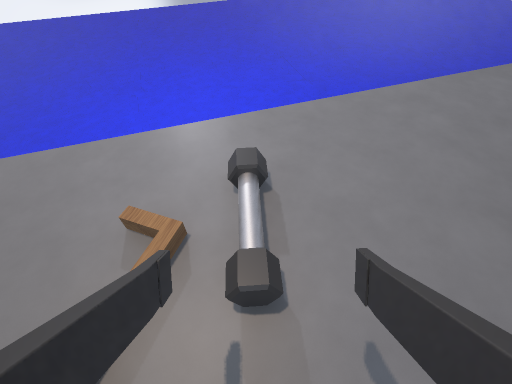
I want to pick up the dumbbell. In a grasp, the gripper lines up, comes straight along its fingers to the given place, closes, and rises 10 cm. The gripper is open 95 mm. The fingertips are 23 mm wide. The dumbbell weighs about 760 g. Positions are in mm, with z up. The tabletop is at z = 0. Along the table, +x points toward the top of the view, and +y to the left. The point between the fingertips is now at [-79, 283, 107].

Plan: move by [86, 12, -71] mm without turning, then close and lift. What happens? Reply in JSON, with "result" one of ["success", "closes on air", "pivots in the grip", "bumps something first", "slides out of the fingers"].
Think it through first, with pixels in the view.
Open fingertips: [199, 218] and [299, 216]
Their height above the table: 36 mm
Way in: clear.
The fingers overlap it by 8 mm from their tips.
They meet a corner or a slope.
That's too steep for friction to hold.
Answer: {"result": "slides out of the fingers"}
